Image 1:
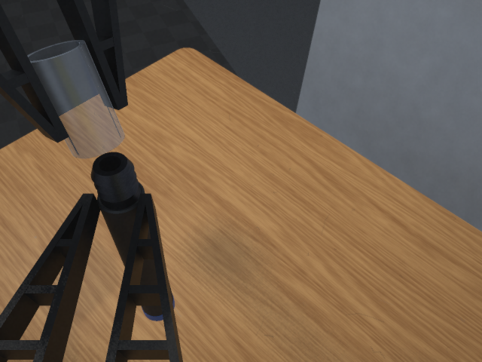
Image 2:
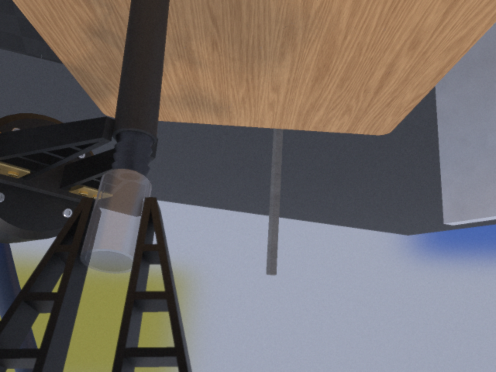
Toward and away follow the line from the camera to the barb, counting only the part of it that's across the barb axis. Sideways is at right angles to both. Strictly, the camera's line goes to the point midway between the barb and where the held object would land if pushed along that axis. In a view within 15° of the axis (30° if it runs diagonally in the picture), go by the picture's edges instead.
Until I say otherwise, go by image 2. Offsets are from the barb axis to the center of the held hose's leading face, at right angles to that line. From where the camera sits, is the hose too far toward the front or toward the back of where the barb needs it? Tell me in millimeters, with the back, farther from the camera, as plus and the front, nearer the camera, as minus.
-5.2 mm
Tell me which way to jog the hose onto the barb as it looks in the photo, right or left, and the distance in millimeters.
Right, 0.8 millimeters
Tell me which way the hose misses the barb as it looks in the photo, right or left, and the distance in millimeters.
Left, 0.8 millimeters
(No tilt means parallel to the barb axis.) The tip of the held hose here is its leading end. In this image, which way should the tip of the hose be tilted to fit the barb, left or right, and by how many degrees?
Left, 4 degrees
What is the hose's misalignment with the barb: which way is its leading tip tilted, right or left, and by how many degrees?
Right, 4 degrees
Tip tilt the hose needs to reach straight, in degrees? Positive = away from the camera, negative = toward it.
-16°
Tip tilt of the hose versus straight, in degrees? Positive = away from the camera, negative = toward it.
+16°
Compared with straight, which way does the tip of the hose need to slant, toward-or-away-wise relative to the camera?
Toward the camera
